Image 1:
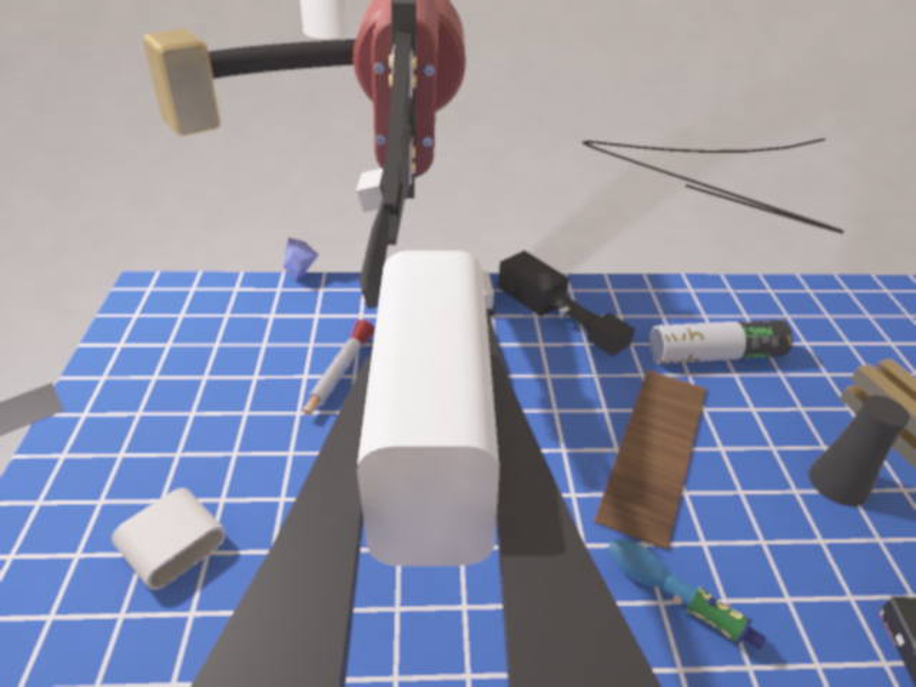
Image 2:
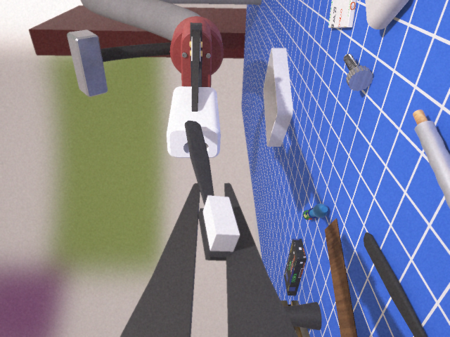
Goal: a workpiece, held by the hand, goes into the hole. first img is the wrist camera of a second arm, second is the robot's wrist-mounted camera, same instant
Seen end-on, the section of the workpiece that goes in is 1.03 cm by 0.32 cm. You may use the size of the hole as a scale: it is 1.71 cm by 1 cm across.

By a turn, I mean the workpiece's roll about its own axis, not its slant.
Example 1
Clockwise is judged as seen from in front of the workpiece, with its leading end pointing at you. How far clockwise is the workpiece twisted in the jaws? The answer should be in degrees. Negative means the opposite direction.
-15
